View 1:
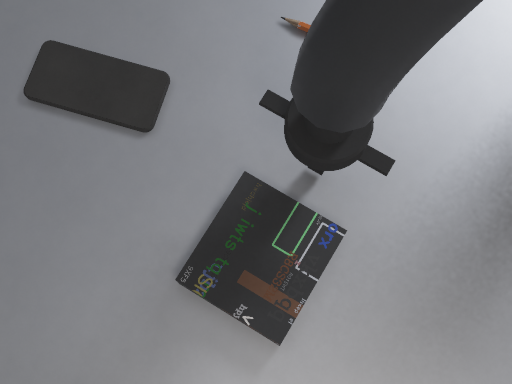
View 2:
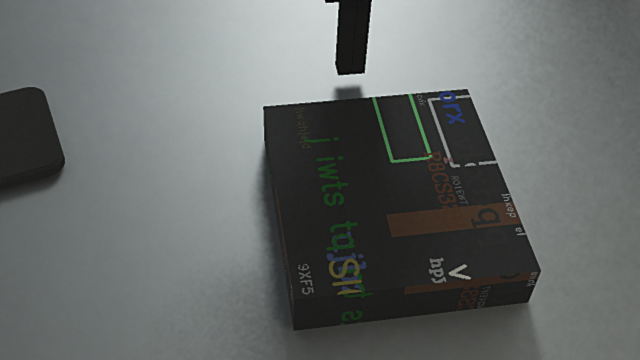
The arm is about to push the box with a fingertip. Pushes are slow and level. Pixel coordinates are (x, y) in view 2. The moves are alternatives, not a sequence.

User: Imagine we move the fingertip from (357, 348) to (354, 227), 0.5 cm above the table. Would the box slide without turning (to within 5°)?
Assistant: No

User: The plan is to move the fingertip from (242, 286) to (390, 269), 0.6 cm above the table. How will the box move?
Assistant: It slides, and turns counterclockwise by about 25° (seen from above).

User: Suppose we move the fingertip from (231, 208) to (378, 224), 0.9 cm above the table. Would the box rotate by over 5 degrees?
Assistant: Yes.

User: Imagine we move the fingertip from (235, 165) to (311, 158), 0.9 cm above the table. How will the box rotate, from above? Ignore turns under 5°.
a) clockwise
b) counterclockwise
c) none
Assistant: a

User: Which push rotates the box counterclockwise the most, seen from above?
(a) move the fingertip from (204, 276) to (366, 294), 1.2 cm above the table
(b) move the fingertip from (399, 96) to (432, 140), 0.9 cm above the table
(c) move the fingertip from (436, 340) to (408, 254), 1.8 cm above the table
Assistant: (a)

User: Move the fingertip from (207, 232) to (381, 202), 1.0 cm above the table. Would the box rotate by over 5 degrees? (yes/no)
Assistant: no

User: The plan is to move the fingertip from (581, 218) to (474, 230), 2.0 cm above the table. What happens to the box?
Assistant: It slides, and turns clockwise by about 10° (seen from above).

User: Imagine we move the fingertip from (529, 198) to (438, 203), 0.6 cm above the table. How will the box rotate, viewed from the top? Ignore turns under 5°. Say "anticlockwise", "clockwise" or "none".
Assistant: none

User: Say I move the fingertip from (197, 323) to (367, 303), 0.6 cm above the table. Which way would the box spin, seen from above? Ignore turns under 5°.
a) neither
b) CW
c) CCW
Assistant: c

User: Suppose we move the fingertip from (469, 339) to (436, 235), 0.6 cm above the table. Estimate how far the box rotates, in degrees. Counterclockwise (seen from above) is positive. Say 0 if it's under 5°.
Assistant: 9
